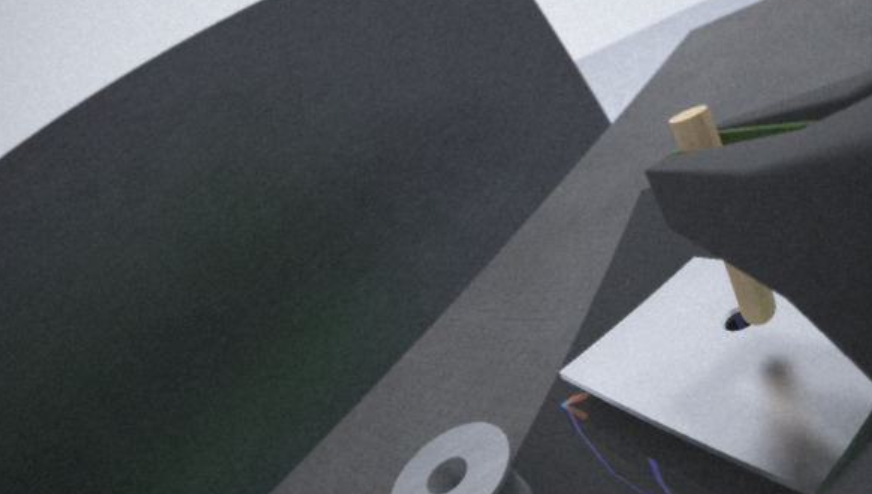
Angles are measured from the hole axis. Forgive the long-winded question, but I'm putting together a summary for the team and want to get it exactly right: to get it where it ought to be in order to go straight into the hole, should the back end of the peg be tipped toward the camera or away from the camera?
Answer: Toward
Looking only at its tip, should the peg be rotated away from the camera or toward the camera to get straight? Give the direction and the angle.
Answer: Away from the camera, 2.5°
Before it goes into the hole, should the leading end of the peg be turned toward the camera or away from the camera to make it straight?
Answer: away
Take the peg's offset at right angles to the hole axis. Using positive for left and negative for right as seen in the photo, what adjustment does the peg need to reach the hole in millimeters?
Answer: +4 mm
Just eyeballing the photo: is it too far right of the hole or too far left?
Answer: It's too far right.
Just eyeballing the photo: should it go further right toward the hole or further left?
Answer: It should go further left.
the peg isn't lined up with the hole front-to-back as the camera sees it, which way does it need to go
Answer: back, away from the camera
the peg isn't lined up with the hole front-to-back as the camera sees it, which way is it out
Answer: forward, toward the camera
